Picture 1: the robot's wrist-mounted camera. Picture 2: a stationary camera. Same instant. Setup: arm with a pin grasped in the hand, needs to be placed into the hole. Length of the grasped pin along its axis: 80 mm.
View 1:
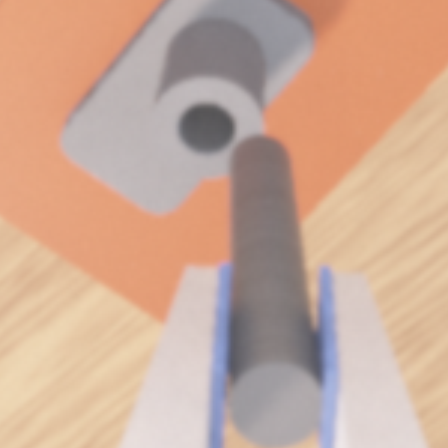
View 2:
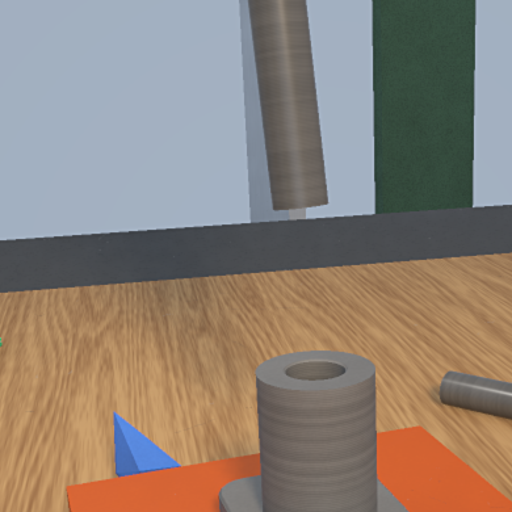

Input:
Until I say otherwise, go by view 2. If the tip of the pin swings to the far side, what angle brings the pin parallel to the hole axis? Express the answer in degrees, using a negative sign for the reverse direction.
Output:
6
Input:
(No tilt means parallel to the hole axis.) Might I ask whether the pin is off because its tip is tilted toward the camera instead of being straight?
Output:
Yes
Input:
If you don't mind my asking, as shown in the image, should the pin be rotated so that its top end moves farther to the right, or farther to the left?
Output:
Its top end should move 5° farther to the right.
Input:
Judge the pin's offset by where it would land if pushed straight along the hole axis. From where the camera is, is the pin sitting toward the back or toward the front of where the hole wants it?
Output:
back
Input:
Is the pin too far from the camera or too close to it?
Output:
Too far from the camera, by 17.6 mm.
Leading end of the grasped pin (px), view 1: (260, 164)
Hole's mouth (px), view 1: (207, 129)
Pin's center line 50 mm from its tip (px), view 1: (268, 290)
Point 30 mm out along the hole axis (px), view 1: (198, 197)
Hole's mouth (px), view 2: (315, 369)
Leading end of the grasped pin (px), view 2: (300, 206)
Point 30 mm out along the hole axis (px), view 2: (311, 242)
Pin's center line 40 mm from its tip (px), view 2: (280, 34)
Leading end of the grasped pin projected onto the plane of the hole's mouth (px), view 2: (305, 346)
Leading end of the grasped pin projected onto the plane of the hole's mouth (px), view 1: (262, 87)
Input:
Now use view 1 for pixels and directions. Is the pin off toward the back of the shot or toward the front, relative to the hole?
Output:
Toward the front
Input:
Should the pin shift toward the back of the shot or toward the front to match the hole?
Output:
Toward the back
